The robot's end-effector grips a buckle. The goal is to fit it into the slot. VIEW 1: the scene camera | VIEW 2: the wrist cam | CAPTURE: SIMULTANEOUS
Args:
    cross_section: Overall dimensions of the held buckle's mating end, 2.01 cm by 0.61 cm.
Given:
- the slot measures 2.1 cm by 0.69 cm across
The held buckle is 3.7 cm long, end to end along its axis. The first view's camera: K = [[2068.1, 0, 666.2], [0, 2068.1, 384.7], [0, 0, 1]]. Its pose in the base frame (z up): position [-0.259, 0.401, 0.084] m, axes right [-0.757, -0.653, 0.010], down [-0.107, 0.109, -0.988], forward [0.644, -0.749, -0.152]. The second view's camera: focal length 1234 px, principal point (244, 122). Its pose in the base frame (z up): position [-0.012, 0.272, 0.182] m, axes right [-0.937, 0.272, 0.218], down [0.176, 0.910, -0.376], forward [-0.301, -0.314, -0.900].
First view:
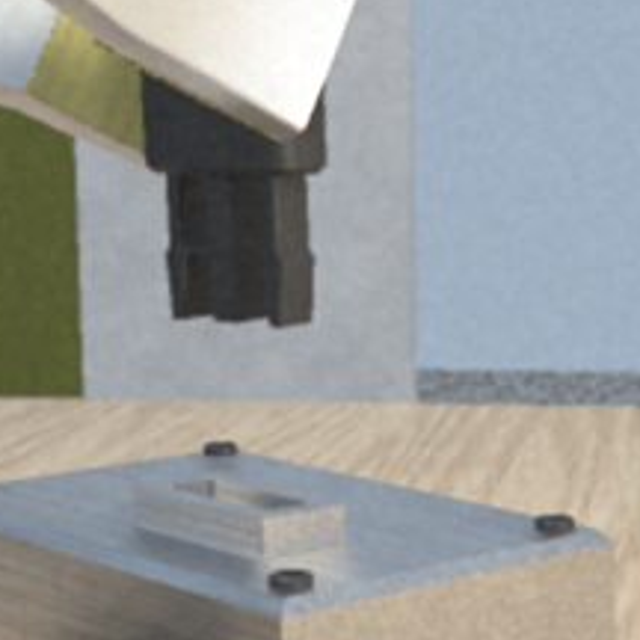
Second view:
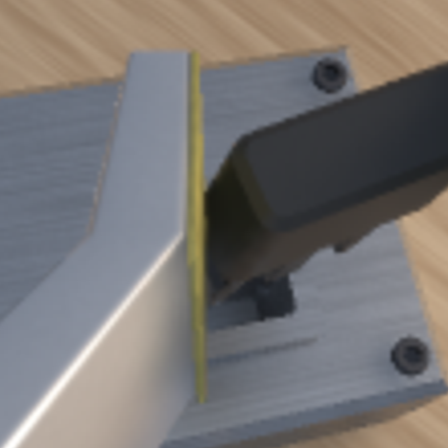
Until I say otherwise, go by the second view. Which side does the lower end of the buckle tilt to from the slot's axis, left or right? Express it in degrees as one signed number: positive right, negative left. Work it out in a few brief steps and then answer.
Lower end at (270, 253)
30 mm back along its center line: (348, 166)
If it were straight, that would be at (349, 159)
The difference has a component of 0.8 px left
At about 10.67 px/mm, that's 0.8 / 10.67 = 0.1 mm
Its rear end leans asin(0.1 / 30) = 0° that way
=> 0
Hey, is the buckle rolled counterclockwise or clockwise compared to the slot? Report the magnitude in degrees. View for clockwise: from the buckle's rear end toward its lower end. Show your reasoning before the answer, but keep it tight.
Across its lower end, its midline runs from (259, 228) to (281, 277)
Matched to the slot, that would run from (264, 227) to (277, 279)
So it's rolled about 11° counterclockwise
=> 11° counterclockwise
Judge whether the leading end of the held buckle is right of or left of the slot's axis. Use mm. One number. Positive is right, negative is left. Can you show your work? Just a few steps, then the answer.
Lower end at (270, 253), slot at (215, 303)
Gap along the axis ≈ 22.2 mm
Pushed straight in, it lands at (229, 301)
Its miss has a component of 14.3 px right
Scale that way ≈ 7.66 px/mm
Offset = 14.3 / 7.66 = 1.9 mm
=> 1.9
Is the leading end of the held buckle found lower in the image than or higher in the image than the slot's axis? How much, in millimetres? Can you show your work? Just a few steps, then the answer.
Lower end at (270, 253), slot at (215, 303)
Gap along the axis ≈ 22.2 mm
Pushed straight in, it lands at (229, 301)
Its miss has a component of 2.7 px up in the image
Scale that way ≈ 7.64 px/mm
Offset = 2.7 / 7.64 = 0.4 mm
=> 0.4 mm higher
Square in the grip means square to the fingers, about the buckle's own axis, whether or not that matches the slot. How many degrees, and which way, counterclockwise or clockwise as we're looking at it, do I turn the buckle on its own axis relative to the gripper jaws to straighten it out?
23 degrees clockwise
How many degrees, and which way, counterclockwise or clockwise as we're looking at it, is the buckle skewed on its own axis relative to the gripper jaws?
23 degrees counterclockwise
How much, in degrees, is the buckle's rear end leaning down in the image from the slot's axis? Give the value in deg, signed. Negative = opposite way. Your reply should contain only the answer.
1
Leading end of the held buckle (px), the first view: (242, 320)
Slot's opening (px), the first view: (237, 494)
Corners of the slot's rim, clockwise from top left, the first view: (166, 486), (211, 479), (311, 503), (265, 511)
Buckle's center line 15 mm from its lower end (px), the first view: (236, 199)
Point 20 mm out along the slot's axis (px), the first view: (234, 336)
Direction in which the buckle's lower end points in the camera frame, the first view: [0.01, 0.99, 0.16]
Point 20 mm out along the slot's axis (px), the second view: (250, 260)
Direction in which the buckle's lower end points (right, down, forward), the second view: [-0.22, 0.36, 0.91]
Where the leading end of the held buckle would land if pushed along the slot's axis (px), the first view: (245, 497)
